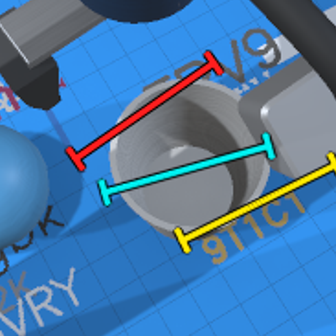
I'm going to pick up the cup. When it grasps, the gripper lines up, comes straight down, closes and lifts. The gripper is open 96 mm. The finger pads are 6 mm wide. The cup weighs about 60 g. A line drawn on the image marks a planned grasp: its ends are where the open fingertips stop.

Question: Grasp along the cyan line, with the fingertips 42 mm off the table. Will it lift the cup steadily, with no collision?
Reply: Yes
